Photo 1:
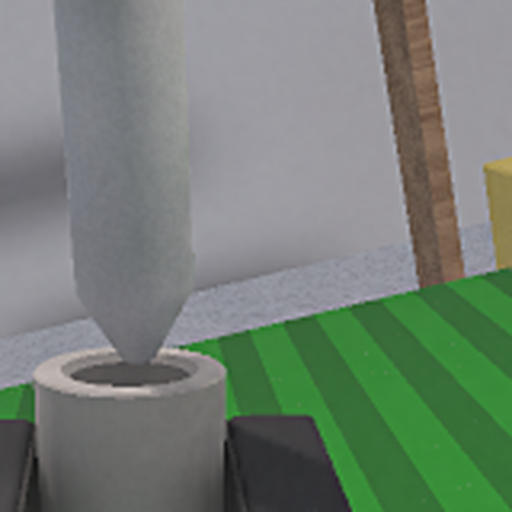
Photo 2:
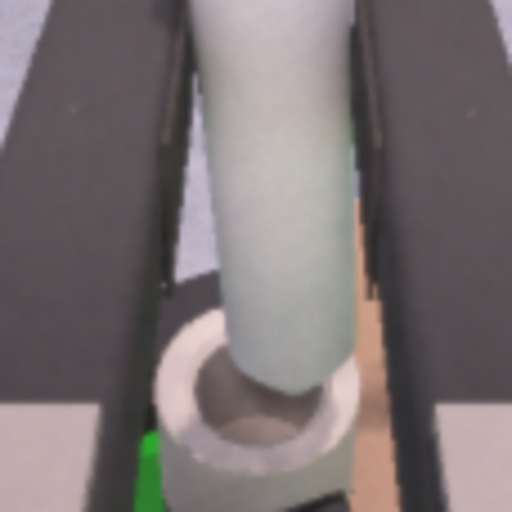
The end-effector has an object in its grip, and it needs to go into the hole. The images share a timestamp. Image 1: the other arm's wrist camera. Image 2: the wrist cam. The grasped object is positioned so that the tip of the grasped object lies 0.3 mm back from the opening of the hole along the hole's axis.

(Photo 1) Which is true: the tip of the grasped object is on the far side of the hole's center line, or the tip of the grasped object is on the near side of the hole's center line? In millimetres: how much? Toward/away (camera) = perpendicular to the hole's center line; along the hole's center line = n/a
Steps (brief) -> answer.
Photo 1: tip at (138, 357), hole at (129, 368)
Photo 2: tip at (294, 379), hole at (258, 383)
Let g be the gap along the axis, d the offset away from photo 1's camera, and s the offset to the right in photo 1
s ≈ 1.2 mm
In photo 1 it looks 1.4 mm out along the axis: 0.97 g + 0.25 d = 1.4
In photo 2 it looks 4.6 mm across the axis (right is positive): 0.95 d + 0.32 s = 4.6
Solving: g = 0.3 mm, d = 4.4 mm
Answer: 4.4 mm to the far side
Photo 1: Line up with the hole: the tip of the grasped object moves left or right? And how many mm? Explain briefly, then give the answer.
Tip at (138, 357), hole at (129, 368)
Gap along the axis ≈ 0.3 mm
Pushed straight in, it lands at (138, 360)
Its miss has a component of 9.0 px right
Scale that way ≈ 7.34 px/mm
Offset = 9.0 / 7.34 = 1.2 mm
Answer: 1.2 mm left
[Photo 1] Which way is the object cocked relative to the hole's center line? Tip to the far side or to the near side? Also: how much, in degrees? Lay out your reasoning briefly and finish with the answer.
If it were straight, the object would be seen about 76° from end-on
It's seen about 73° from end-on
Its tail end leans 76 - 73 = 3° to the near side, so its tip points to the far side
Answer: 3 degrees to the far side
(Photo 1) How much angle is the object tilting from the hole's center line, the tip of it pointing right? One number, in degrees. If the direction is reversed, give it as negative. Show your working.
Tip at (138, 357)
30 mm back along its center line: (125, 132)
If it were straight, that would be at (135, 131)
The difference has a component of 10.0 px left
At about 7.79 px/mm, that's 10.0 / 7.79 = 1.3 mm
Its tail end leans asin(1.3 / 30) = 2° that way, so its tip points right
Answer: 2
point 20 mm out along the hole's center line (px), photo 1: (127, 216)
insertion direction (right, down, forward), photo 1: [0.01, 0.94, 0.34]
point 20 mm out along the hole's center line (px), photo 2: (258, 285)
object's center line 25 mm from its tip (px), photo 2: (286, 251)
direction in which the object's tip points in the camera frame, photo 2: [0.01, 0.73, 0.69]
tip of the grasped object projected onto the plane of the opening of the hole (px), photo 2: (294, 380)
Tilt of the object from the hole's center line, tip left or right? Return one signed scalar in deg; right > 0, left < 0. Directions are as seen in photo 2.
3
